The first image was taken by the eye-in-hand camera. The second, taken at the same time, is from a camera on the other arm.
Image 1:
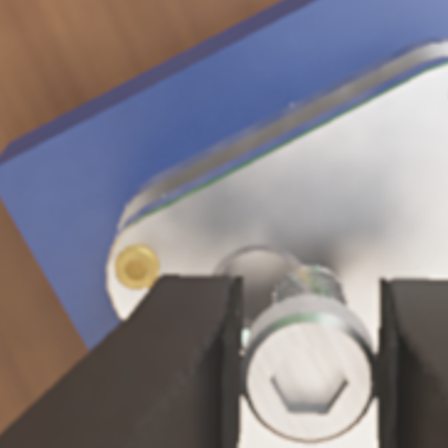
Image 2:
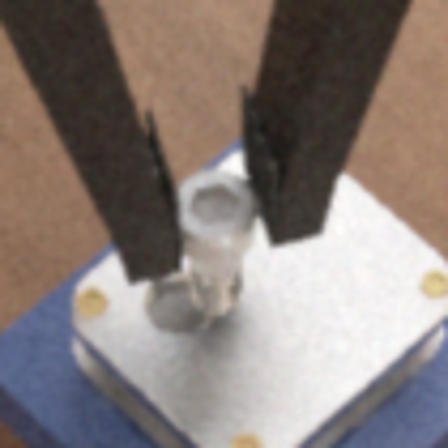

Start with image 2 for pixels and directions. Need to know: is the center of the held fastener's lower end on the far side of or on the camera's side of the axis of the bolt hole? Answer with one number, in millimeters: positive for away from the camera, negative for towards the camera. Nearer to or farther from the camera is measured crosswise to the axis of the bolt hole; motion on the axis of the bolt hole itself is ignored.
+1.8

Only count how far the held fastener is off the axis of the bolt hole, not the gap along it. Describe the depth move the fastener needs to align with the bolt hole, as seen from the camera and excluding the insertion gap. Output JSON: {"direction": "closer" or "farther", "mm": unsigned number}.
{"direction": "closer", "mm": 1.8}

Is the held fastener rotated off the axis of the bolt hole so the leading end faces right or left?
right

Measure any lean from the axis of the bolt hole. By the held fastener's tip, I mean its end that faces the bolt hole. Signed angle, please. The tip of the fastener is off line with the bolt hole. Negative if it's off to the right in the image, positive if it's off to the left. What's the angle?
-2°
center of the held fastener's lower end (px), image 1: (310, 300)
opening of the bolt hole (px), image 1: (259, 295)
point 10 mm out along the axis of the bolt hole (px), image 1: (259, 320)
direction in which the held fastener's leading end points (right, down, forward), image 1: [0.00, -0.16, 0.99]
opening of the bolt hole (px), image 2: (180, 302)
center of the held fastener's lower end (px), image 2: (215, 292)
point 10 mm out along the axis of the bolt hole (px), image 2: (181, 275)
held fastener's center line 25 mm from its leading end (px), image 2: (214, 220)
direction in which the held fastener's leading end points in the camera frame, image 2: [0.06, 0.38, 0.92]
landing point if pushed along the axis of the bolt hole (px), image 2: (215, 295)
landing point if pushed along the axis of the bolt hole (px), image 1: (310, 297)
